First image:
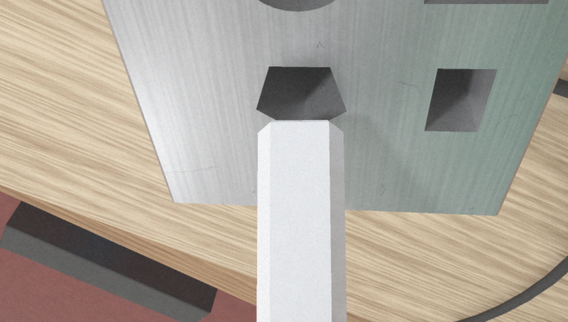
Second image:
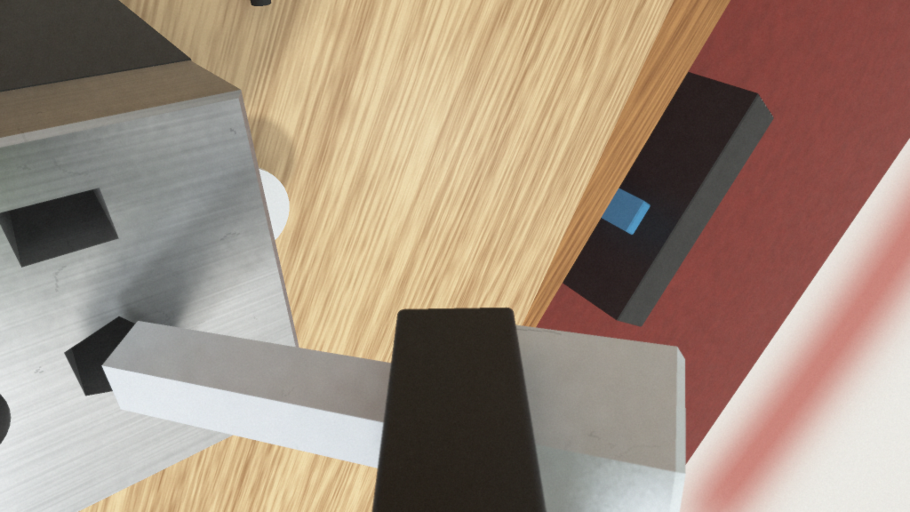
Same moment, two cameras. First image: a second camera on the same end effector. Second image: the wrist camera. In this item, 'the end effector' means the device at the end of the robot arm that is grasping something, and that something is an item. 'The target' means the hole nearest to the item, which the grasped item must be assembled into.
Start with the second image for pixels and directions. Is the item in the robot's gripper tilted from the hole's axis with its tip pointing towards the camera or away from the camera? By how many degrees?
away, 4°
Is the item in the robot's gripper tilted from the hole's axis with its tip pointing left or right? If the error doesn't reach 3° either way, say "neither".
left
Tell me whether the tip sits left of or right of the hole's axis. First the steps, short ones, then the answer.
Tip at (139, 363), hole at (118, 358)
Gap along the axis ≈ 4.0 mm
Pushed straight in, it lands at (133, 351)
Its miss has a component of 17.2 px right
Scale that way ≈ 7.18 px/mm
Offset = 17.2 / 7.18 = 2.4 mm
Answer: right
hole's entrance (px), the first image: (300, 99)
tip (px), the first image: (300, 127)
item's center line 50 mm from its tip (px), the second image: (436, 422)
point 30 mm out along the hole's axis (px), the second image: (166, 482)
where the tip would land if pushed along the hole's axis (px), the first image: (302, 110)
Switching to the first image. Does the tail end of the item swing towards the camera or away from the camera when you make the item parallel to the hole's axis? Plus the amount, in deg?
towards, 34°
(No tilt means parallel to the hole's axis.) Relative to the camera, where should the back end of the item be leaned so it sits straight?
Toward the camera
